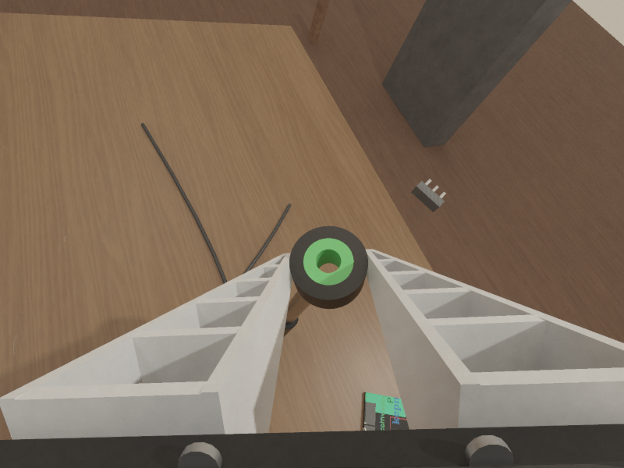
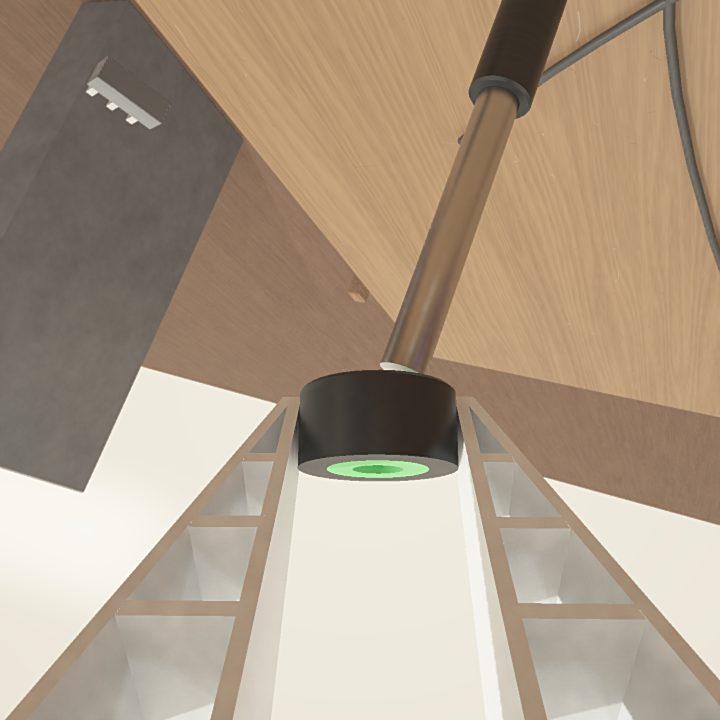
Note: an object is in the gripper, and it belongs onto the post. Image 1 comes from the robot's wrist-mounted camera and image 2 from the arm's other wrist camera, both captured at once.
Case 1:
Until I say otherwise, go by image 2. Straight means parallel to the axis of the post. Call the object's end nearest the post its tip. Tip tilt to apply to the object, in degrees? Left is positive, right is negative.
-19°
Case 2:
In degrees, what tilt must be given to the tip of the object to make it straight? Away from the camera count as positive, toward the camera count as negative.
-4°
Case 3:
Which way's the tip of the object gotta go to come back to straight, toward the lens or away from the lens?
Toward
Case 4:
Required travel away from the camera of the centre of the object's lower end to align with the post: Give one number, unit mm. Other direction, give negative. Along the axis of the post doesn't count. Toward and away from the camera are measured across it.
-1.6
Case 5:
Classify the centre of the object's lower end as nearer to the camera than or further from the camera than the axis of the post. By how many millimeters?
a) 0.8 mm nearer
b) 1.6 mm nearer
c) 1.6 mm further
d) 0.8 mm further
c
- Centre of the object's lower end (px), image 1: (328, 273)
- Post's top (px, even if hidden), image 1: (318, 280)
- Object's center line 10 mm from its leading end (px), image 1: (328, 266)
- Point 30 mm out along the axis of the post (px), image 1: (341, 252)
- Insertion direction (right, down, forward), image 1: [-0.27, 0.47, 0.84]
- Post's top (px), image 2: (402, 372)
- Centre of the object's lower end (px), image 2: (377, 391)
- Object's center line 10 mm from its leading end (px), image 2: (377, 439)
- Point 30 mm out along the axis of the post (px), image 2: (351, 513)
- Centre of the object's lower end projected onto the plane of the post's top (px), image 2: (386, 368)
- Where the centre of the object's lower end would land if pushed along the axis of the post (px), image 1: (325, 278)
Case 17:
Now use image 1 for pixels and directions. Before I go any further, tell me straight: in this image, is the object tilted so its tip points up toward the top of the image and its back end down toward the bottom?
Yes
